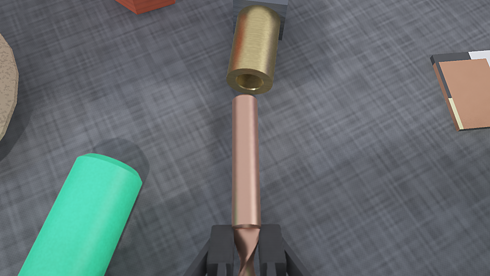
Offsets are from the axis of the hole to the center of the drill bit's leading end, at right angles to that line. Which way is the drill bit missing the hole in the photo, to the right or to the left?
It's missing it to the left.
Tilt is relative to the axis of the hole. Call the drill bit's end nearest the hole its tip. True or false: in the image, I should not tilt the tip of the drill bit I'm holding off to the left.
True
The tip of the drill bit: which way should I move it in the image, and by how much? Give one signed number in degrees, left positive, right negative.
-8°
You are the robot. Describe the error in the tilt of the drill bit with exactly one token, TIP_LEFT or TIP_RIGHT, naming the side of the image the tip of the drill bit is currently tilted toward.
TIP_LEFT
